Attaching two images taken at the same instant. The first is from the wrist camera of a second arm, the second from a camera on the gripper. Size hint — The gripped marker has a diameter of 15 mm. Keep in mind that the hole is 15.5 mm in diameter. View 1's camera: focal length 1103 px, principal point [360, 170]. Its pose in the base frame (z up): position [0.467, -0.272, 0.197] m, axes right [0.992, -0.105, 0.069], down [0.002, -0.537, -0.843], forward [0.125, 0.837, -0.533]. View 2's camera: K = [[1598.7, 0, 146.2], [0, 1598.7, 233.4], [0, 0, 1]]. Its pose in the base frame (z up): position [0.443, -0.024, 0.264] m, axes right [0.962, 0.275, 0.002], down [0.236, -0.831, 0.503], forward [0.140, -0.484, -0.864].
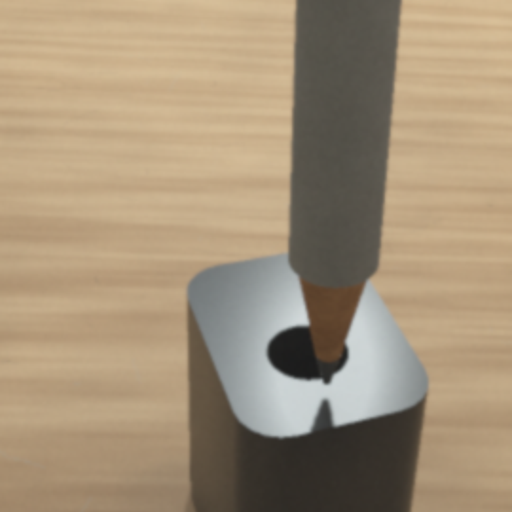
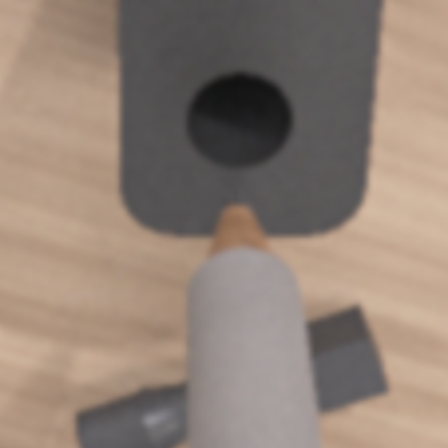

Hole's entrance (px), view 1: [307, 351]
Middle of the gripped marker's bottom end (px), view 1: [326, 381]
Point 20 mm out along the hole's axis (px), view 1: [312, 266]
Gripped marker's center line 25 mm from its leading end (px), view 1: [333, 270]
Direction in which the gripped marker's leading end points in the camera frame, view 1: [-0.06, 0.84, 0.54]
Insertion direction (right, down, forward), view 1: [-0.07, 0.84, 0.53]
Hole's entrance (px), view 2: [239, 121]
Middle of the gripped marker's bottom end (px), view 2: [235, 195]
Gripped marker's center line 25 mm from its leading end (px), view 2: [242, 287]
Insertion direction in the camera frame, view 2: [0.00, -0.50, 0.86]
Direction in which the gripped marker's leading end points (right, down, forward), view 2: [0.01, -0.51, 0.86]
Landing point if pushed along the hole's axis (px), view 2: [234, 188]
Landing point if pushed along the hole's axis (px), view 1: [326, 391]

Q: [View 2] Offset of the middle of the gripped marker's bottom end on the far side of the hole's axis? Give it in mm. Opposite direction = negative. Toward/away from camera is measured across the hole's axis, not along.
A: 11

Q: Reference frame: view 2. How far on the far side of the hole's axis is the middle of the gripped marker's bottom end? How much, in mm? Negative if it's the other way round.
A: 11

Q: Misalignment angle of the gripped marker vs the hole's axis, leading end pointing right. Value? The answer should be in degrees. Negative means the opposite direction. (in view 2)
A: 1
